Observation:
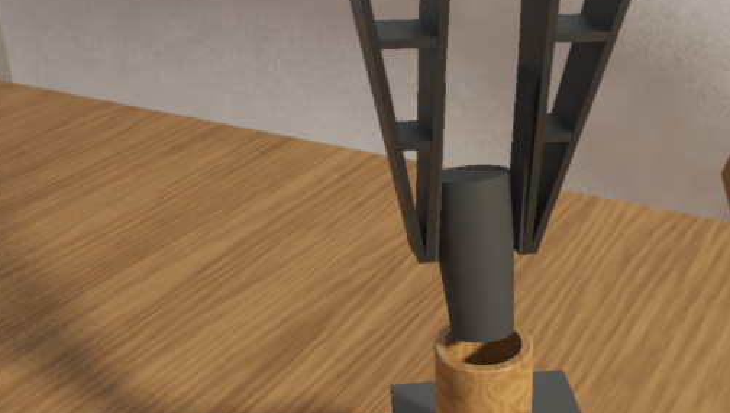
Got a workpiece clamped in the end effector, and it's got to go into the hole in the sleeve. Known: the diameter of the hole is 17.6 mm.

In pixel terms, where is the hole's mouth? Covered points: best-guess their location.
[482, 342]
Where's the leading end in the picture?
[482, 330]
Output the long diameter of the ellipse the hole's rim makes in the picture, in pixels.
78 px
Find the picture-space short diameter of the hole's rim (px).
44 px
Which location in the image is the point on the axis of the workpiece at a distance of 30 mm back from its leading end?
[471, 200]
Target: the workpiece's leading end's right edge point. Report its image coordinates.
[513, 328]
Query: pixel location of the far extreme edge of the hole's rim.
[482, 321]
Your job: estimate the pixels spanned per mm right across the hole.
4.5
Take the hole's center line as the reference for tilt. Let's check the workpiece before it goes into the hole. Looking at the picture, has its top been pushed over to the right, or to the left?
Left
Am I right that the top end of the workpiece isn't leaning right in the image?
Yes
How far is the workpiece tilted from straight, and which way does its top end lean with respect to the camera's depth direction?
12 degrees, top end away from the camera
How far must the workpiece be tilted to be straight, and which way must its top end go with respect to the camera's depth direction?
12 degrees, top end toward the camera
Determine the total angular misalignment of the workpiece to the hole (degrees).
13°
